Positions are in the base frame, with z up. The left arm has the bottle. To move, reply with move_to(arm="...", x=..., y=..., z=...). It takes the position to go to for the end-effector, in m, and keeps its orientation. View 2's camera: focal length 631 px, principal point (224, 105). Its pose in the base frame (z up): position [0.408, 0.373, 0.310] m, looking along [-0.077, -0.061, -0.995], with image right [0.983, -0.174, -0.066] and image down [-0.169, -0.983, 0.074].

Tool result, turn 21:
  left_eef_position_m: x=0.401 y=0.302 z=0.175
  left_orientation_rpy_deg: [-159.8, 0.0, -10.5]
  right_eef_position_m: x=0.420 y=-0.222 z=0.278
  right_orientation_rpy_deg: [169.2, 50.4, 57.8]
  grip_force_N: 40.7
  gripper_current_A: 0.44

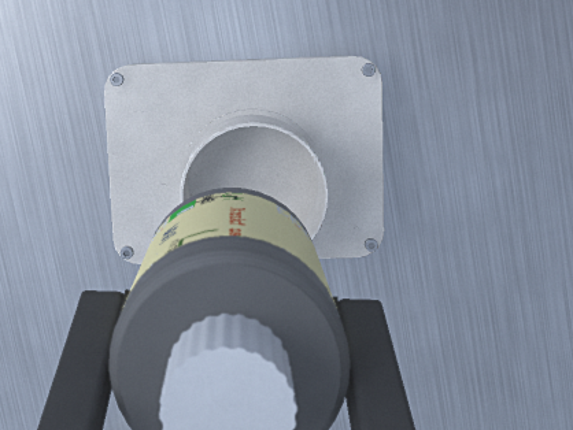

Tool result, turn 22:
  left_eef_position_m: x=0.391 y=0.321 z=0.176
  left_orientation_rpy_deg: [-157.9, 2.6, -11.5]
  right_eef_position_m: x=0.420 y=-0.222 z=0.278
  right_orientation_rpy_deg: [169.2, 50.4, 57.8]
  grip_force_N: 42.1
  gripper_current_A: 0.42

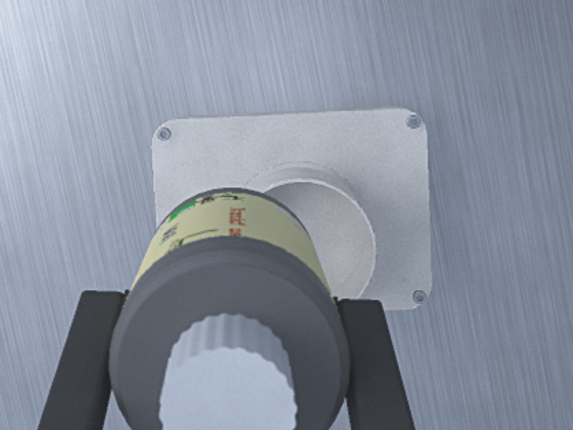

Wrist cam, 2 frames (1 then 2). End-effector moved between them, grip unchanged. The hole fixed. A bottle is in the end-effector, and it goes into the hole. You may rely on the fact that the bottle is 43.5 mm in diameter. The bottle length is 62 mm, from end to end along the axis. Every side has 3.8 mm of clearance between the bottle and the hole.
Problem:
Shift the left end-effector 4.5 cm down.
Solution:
move_to(arm="left", x=0.391, y=0.321, z=0.131)
